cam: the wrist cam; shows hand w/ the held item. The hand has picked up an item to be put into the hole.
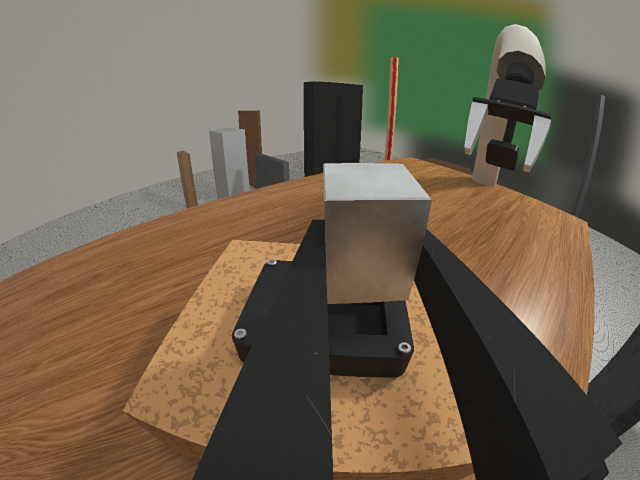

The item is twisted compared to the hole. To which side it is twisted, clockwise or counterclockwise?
Counterclockwise
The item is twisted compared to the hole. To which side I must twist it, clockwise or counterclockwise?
Clockwise
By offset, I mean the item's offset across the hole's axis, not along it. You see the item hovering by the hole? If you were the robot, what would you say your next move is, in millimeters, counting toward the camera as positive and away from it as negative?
-4.4 mm
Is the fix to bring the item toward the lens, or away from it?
Away from the lens, 4.4 mm.
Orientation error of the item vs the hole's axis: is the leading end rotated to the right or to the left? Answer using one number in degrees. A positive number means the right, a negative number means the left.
1
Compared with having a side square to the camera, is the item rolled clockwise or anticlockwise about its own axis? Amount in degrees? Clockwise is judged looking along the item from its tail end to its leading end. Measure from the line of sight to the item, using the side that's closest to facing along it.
11° anticlockwise
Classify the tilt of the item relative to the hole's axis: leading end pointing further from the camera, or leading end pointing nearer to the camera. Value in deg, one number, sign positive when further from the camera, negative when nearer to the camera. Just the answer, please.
5
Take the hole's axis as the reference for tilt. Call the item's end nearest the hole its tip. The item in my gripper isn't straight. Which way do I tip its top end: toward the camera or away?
Away from the camera.
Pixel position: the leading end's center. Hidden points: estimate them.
(363, 275)
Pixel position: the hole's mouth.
(352, 308)
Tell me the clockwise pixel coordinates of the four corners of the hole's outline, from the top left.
(322, 285), (382, 288), (387, 335), (315, 331)
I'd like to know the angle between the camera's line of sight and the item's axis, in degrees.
48
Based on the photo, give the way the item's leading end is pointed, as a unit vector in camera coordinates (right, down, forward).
[0.02, 0.83, 0.56]
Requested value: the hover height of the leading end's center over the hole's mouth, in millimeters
26.6
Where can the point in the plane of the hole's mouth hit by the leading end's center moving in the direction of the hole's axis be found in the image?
(358, 315)
